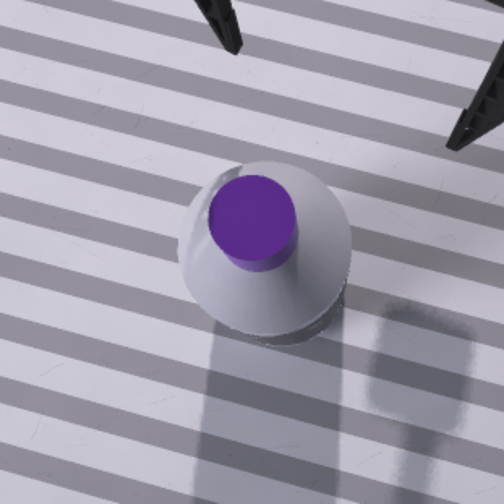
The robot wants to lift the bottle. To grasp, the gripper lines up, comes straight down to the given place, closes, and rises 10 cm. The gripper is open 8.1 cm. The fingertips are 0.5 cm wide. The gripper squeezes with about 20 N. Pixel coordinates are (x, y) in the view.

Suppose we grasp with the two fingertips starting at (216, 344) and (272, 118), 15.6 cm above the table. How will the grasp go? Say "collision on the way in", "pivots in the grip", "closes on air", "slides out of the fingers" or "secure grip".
secure grip
